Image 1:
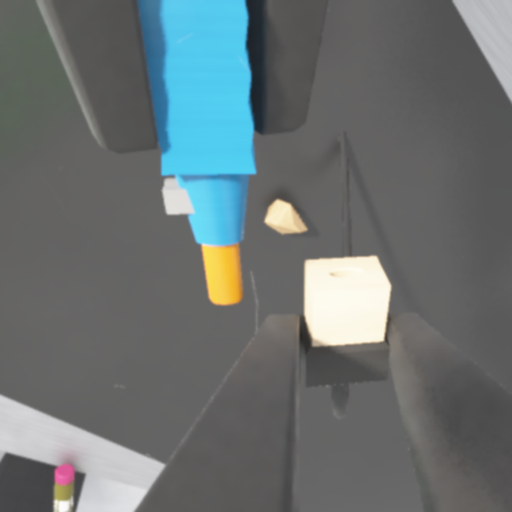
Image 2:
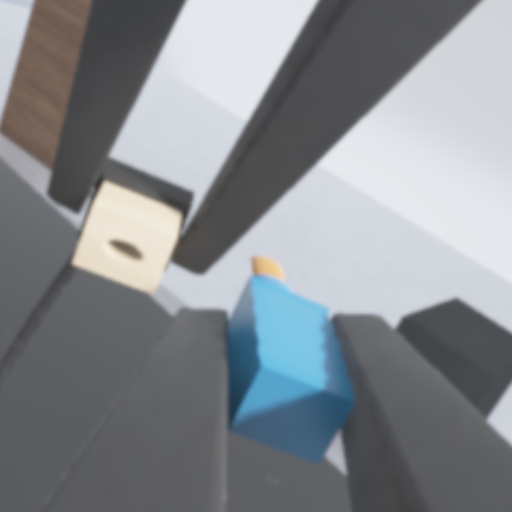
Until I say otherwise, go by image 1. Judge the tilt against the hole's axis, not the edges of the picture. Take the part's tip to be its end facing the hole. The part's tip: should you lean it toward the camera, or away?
toward

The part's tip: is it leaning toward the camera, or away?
away

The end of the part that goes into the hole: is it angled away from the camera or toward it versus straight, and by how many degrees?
Away from the camera, 4°

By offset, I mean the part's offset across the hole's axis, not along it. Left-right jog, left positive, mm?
-22 mm

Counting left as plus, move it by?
-22 mm

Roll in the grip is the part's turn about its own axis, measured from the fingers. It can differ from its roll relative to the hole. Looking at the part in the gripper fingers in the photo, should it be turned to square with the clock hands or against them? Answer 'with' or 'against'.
against

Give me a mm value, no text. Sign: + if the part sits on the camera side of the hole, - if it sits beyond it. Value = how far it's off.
10

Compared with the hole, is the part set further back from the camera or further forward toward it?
Further forward
